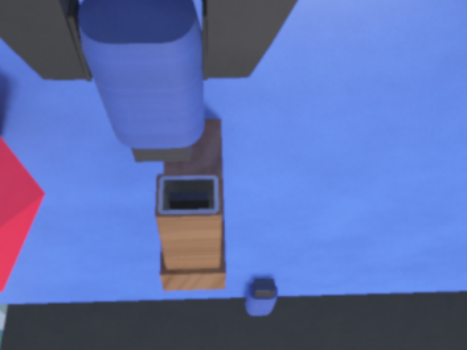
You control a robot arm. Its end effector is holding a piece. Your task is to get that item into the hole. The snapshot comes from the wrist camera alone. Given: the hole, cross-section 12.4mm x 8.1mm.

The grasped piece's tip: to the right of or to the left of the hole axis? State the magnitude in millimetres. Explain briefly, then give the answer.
Tip at (163, 145), hole at (188, 194)
Gap along the axis ≈ 17.0 mm
Pushed straight in, it lands at (168, 181)
Its miss has a component of 18.4 px to the left
Scale that way ≈ 4.15 px/mm
Offset = 18.4 / 4.15 = 4.4 mm
Final answer: Left, 4.4 mm

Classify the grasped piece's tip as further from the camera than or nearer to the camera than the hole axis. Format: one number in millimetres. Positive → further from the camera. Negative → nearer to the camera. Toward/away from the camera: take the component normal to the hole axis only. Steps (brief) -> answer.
Tip at (163, 145), hole at (188, 194)
Gap along the axis ≈ 17.0 mm
Pushed straight in, it lands at (168, 181)
Its miss has a component of 15.1 px further from the camera
Scale that way ≈ 3.69 px/mm
Offset = 15.1 / 3.69 = 4.1 mm
Final answer: +4.1

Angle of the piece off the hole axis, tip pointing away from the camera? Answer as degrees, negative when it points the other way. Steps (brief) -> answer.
Tip at (163, 145)
30 mm back along its center line: (150, 76)
If it were straight, that would be at (151, 57)
The difference has a component of 18.3 px nearer to the camera
At about 4.49 px/mm, that's 18.3 / 4.49 = 4.1 mm
Its rear end leans asin(4.1 / 30) = 8° that way, so its tip points further from the camera
Final answer: +8

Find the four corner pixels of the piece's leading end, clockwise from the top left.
(137, 130), (191, 129), (191, 161), (135, 162)

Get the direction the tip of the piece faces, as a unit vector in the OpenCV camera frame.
[-0.03, 0.44, 0.90]

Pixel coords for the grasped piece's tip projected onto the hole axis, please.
(186, 159)

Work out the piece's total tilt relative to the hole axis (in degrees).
8°
